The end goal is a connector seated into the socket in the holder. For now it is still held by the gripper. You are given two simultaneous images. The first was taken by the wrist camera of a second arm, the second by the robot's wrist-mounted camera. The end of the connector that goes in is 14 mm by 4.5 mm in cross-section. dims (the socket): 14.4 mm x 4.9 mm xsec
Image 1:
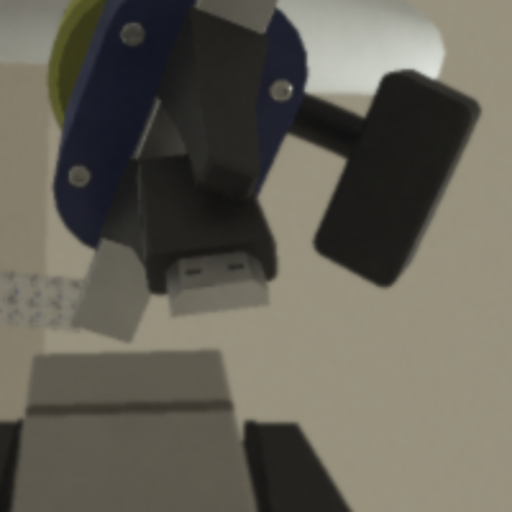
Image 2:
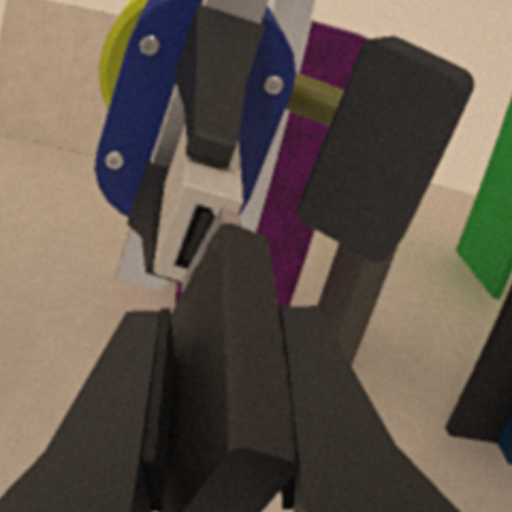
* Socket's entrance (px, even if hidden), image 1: (128, 393)
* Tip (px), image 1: (219, 298)
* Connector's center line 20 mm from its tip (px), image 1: (204, 236)
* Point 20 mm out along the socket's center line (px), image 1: (124, 308)
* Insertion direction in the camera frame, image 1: [0.02, 0.50, -0.86]
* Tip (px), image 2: (215, 247)
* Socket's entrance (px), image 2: (196, 238)
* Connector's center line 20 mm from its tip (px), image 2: (217, 329)
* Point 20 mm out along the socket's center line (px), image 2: (194, 300)
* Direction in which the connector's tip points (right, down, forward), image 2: [0.01, -0.54, 0.84]
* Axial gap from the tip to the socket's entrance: 23.7 mm
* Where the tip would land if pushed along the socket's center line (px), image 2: (215, 179)
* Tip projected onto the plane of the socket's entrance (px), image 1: (242, 395)

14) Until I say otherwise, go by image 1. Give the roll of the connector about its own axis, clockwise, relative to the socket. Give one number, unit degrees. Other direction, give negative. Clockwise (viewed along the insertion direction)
6.7

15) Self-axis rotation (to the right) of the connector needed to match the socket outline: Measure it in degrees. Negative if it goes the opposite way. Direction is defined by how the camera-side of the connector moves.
6.7

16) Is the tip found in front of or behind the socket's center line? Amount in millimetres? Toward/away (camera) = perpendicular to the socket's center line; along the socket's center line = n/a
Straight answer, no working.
2.5 mm behind

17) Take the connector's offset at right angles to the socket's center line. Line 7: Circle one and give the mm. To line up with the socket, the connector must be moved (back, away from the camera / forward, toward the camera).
Forward, toward the camera, 2.5 mm

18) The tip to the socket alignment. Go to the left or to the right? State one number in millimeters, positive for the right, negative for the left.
-12.9

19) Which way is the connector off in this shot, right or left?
It's off to the right.
